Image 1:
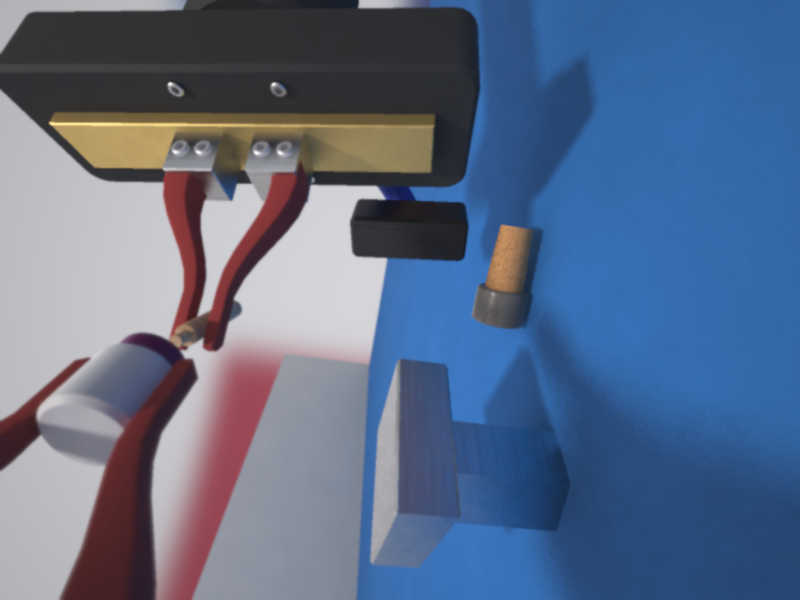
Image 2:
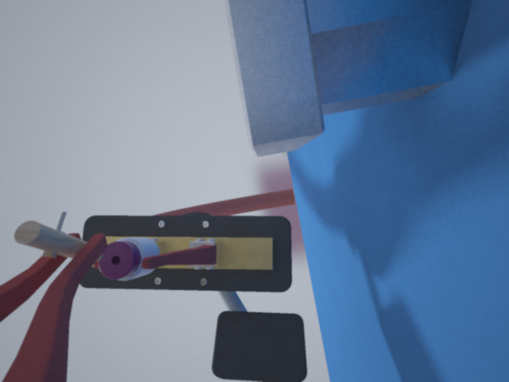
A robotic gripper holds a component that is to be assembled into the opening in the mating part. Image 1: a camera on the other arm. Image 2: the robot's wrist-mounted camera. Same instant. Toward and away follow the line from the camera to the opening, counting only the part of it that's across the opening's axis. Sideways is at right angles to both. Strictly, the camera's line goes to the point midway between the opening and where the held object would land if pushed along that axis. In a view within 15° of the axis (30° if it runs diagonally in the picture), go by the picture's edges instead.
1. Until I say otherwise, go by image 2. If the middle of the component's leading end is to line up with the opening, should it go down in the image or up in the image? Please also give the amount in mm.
down, 2 mm
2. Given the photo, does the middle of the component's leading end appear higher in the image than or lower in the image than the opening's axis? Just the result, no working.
higher
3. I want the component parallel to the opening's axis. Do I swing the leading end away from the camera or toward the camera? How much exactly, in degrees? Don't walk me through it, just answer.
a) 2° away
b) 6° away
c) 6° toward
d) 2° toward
c
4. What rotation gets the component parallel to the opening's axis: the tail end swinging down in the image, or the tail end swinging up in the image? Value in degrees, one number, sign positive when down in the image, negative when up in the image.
14
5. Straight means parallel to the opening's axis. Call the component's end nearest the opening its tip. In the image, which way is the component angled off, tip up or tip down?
Tip down
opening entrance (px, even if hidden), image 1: [153, 359]
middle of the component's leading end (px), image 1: [175, 341]
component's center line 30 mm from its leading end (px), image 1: [228, 311]
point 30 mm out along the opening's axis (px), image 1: [205, 299]
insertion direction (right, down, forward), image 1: [-0.01, 0.49, -0.87]
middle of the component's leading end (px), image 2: [98, 256]
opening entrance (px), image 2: [115, 260]
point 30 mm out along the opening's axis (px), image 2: [57, 269]
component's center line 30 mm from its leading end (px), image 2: [37, 235]
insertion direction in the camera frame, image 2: [0.06, 0.17, 0.98]
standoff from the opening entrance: 11 mm
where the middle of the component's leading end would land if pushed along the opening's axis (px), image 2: [114, 254]
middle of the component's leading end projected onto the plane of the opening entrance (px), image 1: [154, 366]
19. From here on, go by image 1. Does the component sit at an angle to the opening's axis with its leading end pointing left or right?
left
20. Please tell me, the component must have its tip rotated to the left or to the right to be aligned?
To the right.
